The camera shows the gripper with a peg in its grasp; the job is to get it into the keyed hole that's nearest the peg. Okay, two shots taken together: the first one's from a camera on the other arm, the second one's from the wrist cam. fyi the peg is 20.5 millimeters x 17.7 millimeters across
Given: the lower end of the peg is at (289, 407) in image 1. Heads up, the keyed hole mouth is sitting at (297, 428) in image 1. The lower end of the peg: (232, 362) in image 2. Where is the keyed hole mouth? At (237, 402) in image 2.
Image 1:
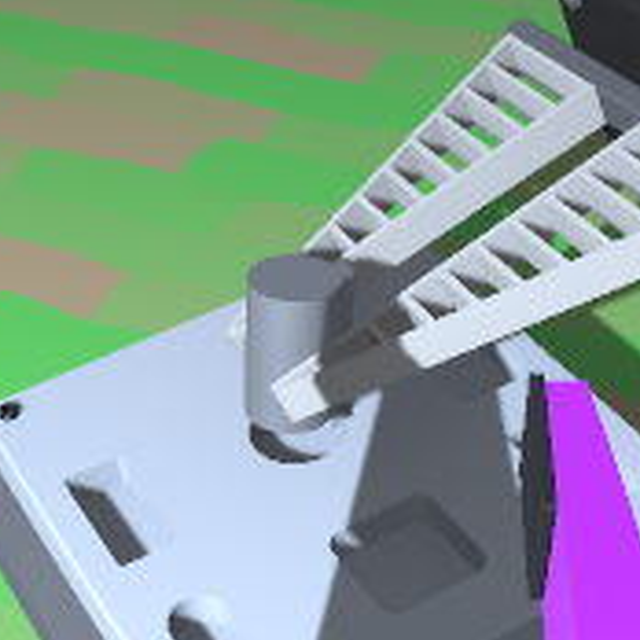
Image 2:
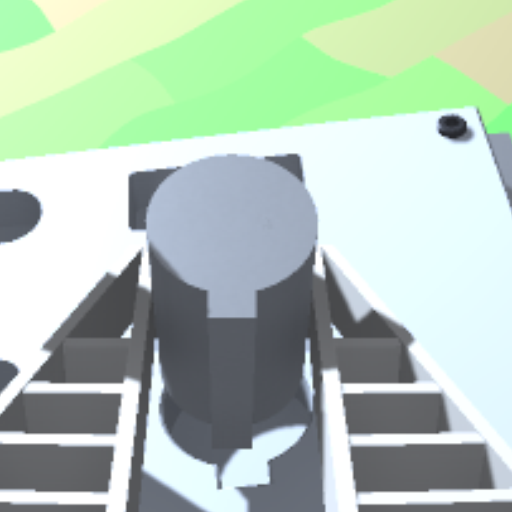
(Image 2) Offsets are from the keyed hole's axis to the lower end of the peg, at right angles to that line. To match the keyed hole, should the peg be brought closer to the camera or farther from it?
Closer

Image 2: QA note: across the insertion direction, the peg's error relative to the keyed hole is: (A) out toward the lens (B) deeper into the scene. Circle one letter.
B

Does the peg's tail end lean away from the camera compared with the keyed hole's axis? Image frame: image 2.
no

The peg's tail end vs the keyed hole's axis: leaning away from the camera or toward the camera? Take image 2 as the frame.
toward

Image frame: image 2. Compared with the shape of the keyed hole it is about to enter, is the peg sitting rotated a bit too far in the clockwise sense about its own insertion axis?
Yes

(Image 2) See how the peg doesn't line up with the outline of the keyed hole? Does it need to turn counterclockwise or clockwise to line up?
counterclockwise
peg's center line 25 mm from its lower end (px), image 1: (293, 297)
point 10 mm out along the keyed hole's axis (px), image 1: (293, 391)
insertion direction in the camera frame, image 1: [0.02, 0.79, 0.62]
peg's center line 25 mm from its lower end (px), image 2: (232, 244)
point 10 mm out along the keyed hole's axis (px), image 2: (230, 352)
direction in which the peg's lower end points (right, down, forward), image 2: [0.00, 0.60, 0.80]
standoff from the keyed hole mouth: 6.5 mm
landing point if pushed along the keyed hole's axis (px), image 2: (236, 394)
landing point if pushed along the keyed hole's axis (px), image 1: (291, 430)

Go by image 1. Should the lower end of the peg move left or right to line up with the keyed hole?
right

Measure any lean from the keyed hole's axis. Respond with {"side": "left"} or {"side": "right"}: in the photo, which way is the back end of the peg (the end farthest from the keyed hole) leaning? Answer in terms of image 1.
{"side": "right"}

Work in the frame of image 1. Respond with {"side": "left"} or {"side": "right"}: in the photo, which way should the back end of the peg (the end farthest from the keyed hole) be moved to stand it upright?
{"side": "left"}
